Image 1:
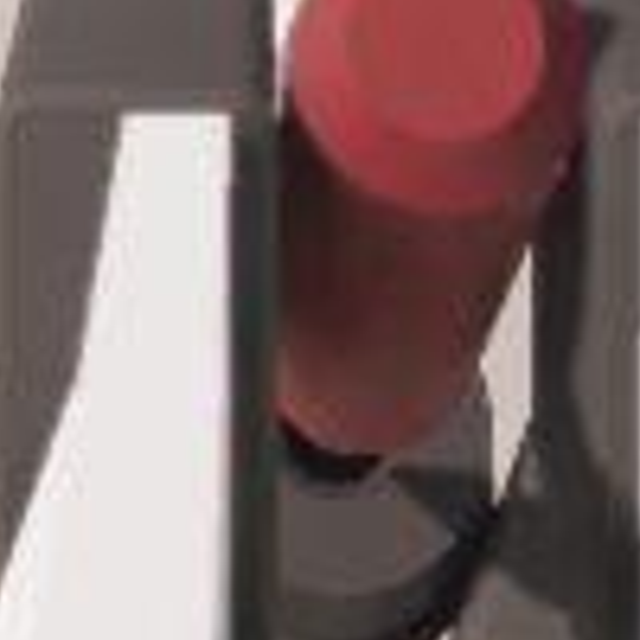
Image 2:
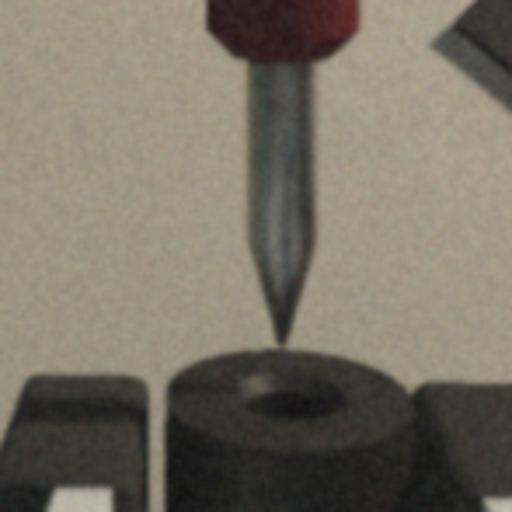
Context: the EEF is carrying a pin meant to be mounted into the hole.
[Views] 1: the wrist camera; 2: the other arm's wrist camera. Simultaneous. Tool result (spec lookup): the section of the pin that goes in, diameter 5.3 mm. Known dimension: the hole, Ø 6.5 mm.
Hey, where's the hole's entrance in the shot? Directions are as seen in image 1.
(337, 421)

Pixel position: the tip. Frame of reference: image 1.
(338, 433)

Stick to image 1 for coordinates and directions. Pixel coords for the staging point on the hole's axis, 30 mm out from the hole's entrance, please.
(361, 276)

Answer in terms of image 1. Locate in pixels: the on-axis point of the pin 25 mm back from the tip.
(367, 326)

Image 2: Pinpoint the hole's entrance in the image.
(288, 395)

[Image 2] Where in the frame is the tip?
(282, 344)

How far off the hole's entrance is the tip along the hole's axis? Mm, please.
3.4 mm

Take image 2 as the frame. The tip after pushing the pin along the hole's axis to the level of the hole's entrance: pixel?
(281, 388)

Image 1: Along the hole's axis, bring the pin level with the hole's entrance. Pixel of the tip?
(336, 446)

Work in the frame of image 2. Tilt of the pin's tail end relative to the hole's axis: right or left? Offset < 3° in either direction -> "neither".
neither

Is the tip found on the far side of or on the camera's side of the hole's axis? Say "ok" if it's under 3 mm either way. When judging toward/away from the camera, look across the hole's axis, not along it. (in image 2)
ok

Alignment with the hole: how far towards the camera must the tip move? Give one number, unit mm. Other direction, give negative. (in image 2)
1.3

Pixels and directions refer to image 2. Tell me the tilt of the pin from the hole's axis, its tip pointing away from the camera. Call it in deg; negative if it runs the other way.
-1
